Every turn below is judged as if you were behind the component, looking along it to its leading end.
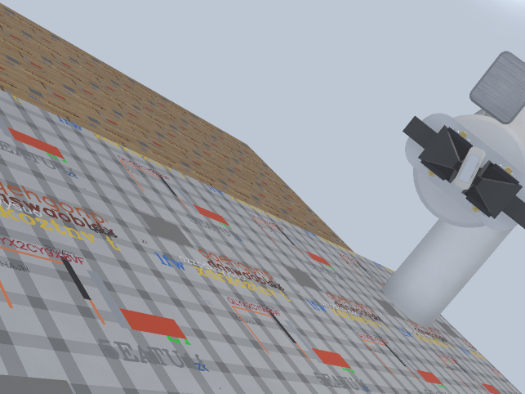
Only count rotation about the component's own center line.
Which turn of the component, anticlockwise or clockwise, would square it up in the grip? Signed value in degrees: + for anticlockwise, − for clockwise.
14

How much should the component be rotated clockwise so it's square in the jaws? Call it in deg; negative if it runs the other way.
-14

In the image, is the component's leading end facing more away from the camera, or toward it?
toward
